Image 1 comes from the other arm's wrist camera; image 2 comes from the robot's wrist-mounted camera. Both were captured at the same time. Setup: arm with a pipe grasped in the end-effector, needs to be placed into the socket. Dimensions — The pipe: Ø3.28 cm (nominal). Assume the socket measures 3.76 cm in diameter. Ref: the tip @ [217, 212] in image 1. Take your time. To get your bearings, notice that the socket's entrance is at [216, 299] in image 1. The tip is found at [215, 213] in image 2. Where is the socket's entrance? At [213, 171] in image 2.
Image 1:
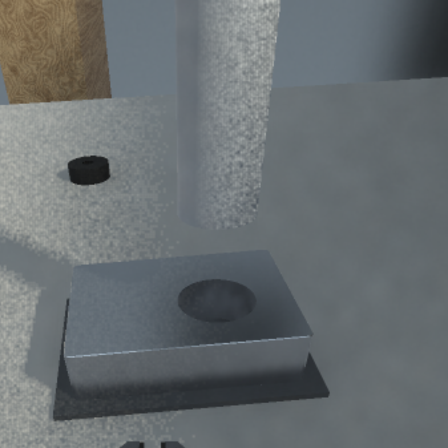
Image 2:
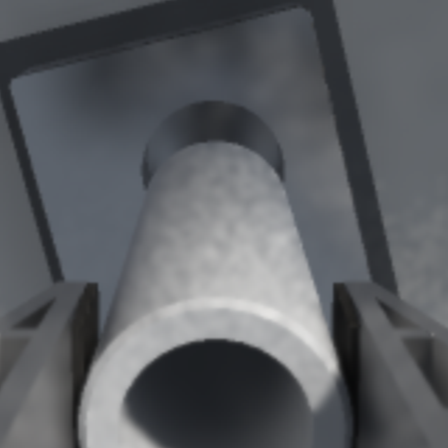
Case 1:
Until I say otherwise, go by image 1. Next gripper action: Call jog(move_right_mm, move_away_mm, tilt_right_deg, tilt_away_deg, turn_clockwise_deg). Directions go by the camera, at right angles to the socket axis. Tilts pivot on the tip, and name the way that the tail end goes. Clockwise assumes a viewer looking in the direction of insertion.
jog(1.6, 0.5, 0, 0, 0)
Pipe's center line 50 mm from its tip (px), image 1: [224, 65]
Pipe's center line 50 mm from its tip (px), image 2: [215, 275]
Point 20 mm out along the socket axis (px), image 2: [213, 186]
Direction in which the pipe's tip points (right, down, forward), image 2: [0.00, -0.18, 0.98]
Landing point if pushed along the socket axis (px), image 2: [215, 177]
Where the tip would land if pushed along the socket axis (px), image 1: [213, 300]
